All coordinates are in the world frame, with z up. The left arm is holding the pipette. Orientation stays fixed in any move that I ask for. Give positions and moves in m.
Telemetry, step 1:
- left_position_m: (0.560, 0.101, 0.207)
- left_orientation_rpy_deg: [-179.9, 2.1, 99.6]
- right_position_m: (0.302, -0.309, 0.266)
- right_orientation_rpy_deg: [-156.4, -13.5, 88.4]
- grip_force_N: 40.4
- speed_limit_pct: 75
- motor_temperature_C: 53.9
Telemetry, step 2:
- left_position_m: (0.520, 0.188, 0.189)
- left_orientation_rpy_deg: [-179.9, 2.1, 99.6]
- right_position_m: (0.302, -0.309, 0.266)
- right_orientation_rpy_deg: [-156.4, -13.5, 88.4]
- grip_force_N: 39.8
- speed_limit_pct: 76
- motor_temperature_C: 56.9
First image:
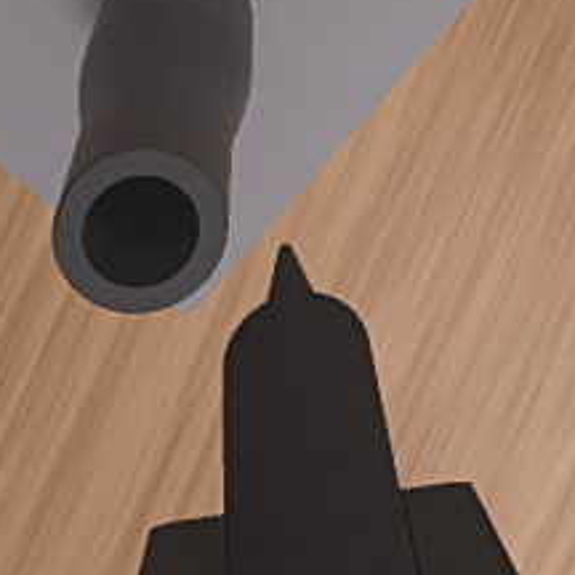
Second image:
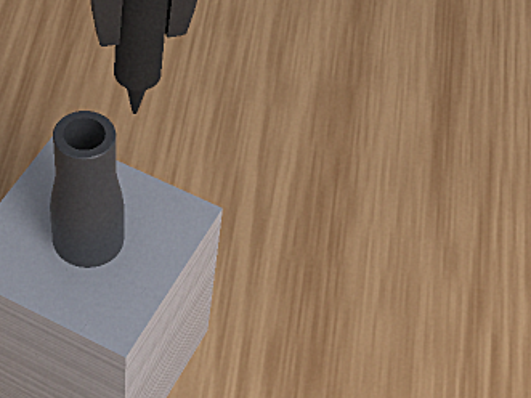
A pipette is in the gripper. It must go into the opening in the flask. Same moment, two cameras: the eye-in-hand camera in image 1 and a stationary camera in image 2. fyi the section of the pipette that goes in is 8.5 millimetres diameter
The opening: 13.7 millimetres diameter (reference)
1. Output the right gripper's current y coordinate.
-0.309
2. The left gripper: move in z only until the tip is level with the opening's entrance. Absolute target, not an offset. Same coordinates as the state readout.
(0.520, 0.188, 0.183)
